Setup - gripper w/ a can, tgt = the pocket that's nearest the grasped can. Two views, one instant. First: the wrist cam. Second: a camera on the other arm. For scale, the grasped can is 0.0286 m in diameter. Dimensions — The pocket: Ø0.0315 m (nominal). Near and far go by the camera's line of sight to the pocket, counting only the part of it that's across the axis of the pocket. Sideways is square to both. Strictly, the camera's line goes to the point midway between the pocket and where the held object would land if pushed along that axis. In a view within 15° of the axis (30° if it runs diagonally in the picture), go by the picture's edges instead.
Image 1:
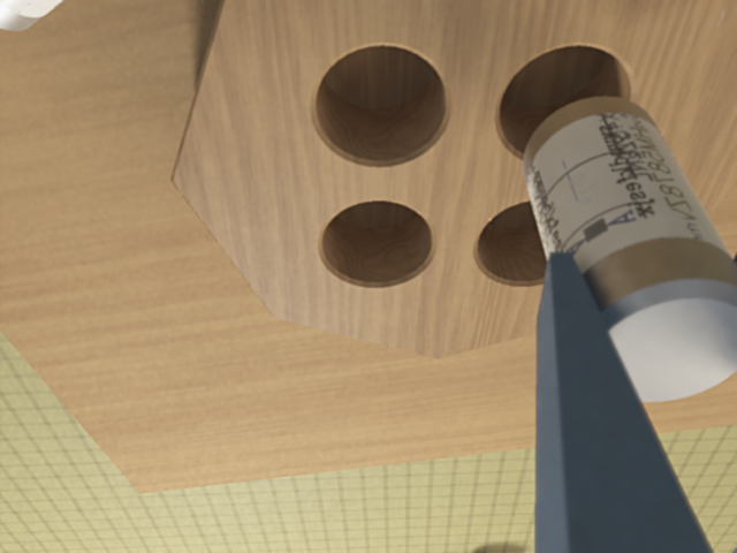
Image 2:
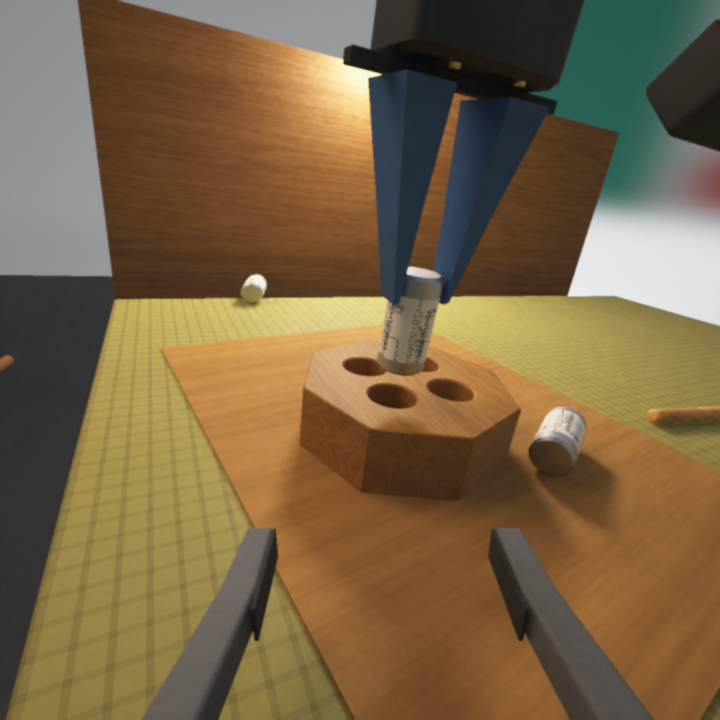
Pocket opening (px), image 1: [565, 109]
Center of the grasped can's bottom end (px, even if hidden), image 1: [587, 151]
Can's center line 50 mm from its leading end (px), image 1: [656, 318]
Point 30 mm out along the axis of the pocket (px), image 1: [597, 185]
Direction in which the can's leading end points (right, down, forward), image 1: [0.00, -0.68, 0.73]
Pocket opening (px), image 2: [392, 395]
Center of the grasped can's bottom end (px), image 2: [399, 366]
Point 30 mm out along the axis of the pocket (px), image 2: [399, 351]
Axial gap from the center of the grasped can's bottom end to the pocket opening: 20.8 mm
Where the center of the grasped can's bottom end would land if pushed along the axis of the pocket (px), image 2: [394, 396]
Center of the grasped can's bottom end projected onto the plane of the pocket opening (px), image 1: [566, 100]

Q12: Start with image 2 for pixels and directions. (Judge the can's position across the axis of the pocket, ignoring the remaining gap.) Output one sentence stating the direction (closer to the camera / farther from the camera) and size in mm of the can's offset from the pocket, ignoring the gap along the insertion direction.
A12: The can is 1.8 mm closer to the camera.

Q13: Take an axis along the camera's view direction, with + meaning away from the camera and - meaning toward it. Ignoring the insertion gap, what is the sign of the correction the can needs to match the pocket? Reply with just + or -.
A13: +

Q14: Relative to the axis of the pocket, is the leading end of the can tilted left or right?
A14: Left

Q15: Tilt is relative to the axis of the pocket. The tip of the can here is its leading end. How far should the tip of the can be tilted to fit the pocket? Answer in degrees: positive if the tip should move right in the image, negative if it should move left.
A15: +2°

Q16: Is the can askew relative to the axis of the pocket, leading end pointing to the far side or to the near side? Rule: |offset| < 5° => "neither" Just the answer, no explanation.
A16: neither

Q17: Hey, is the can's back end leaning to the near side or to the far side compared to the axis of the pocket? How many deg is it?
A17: Near side, 1°

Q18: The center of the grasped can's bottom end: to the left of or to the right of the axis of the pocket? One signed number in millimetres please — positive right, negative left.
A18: 1.4

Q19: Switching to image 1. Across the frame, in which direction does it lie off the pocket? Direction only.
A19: right

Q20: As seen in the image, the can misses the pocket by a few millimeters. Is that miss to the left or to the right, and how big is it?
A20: To the right, 1.0 mm
